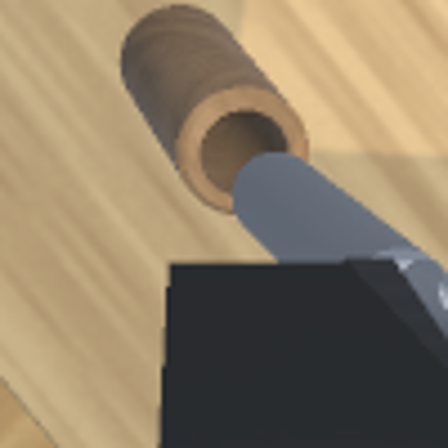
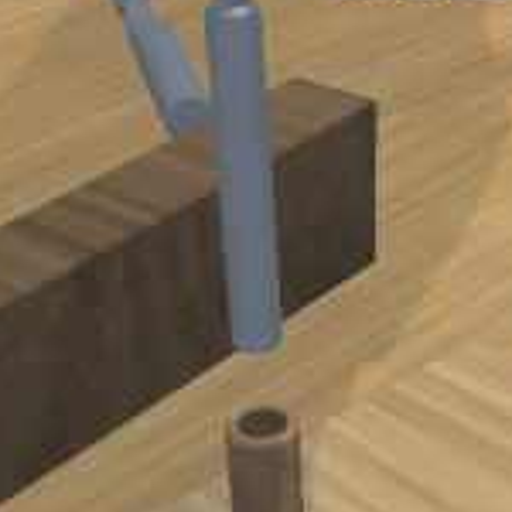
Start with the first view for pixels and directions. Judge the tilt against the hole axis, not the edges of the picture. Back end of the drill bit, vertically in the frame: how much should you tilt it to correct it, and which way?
6.7°, down
